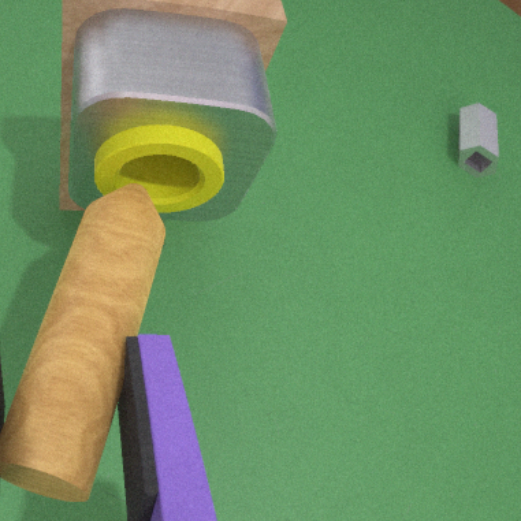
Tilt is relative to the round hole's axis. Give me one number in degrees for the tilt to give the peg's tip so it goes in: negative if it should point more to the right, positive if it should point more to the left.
+13°
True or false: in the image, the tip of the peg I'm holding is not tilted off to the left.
True
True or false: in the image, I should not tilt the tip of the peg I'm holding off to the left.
False
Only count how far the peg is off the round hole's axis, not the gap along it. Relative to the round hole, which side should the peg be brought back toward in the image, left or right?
Right
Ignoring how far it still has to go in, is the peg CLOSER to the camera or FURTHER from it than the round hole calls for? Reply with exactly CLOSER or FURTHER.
FURTHER
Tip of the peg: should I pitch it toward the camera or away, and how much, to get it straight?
Toward, 12°
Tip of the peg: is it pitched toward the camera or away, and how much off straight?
Away, 12°
